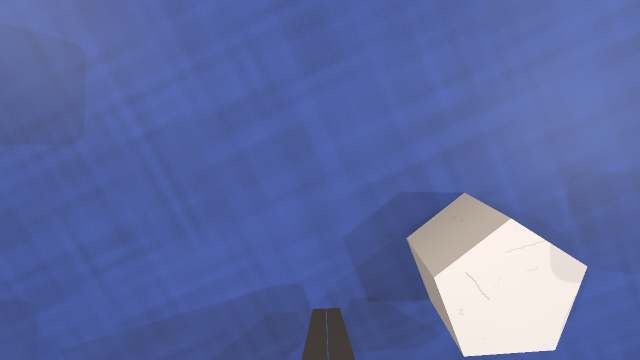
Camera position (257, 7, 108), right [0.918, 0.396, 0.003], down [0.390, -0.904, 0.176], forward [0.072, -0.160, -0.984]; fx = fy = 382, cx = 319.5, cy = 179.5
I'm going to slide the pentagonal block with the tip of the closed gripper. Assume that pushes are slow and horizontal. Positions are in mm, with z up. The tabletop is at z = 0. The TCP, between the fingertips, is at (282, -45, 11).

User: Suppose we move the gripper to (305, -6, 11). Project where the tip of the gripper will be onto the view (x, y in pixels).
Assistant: (468, 230)

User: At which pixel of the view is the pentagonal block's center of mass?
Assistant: (484, 270)

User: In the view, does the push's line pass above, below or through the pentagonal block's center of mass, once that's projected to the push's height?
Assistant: Above it

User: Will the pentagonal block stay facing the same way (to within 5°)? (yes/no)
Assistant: no
